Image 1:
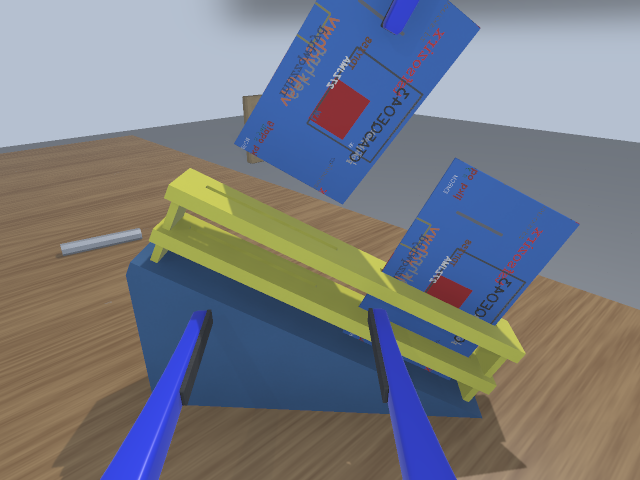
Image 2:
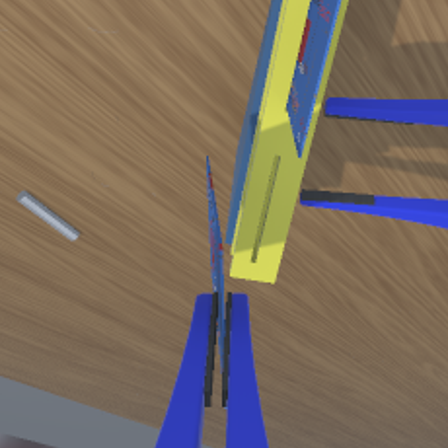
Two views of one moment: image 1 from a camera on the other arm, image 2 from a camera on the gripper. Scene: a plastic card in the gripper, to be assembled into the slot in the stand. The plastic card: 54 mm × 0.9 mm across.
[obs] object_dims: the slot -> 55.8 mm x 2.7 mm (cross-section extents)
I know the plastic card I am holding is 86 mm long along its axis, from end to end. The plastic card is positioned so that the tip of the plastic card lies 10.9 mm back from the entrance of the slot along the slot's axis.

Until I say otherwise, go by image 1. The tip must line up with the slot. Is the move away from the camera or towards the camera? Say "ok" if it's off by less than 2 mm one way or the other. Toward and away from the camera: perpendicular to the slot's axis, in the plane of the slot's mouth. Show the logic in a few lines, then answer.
Image 1: tip at (291, 175), slot at (273, 218)
Image 2: tip at (209, 216), slot at (264, 211)
Let g be the gap along the axis, d the offset away from image 1's camera, and s the offset to the right in image 1
s ≈ -1.2 mm
In image 1 it looks 19.8 mm out along the axis: 0.91 g + 0.4 d = 19.8
In image 2 it looks -23.7 mm across the axis (right is positive): -0.96 d + 0.27 s = -23.7
Solving: g = 11.1 mm, d = 24.3 mm
=> towards

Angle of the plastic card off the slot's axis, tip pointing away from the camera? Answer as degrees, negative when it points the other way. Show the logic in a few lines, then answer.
If it were straight, the plastic card would be seen about 72° from end-on
It's seen about 67° from end-on
Its rear end leans 72 - 67 = 5° towards the camera, so its tip points away from the camera
=> 5

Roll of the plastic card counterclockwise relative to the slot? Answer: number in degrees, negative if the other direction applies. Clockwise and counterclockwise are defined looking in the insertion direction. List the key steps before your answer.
Across its tip, its midline runs from (237, 145) to (339, 202)
Matched to the slot, that would run from (239, 141) to (340, 208)
So it's rolled about 11° counterclockwise
=> 11

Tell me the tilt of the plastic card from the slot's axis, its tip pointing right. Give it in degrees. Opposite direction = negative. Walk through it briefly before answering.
Tip at (291, 175)
50 mm back along its center line: (360, 73)
If it were straight, that would be at (345, 62)
The difference has a component of 17.9 px right
At about 2.66 px/mm, that's 17.9 / 2.66 = 6.7 mm
Its rear end leans asin(6.7 / 50) = 8° that way, so its tip points left
=> -8
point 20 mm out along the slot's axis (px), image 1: (295, 173)
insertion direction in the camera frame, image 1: [-0.44, 0.80, 0.40]
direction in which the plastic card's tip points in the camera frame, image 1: [-0.55, 0.70, 0.46]
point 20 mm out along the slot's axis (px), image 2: (266, 234)
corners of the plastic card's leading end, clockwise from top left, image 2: (206, 158), (208, 158), (213, 269), (211, 269)
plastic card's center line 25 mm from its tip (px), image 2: (212, 240)
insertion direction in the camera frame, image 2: [-0.02, -0.47, 0.88]
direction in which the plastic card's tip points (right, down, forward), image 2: [-0.13, -0.36, 0.92]
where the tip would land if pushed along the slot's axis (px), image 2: (211, 204)
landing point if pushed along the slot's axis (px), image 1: (280, 197)
